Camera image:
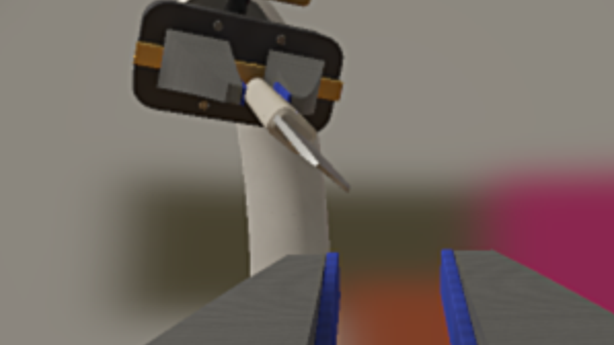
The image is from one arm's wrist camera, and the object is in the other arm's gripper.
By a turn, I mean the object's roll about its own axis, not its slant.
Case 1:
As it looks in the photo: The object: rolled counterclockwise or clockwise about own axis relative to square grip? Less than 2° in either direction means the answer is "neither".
clockwise
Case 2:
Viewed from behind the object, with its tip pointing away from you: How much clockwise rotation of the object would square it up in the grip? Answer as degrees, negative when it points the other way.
30.3
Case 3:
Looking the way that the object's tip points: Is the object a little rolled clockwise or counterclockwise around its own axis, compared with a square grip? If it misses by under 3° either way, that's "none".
counterclockwise
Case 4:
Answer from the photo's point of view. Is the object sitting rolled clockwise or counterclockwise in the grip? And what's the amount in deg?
30.3° clockwise
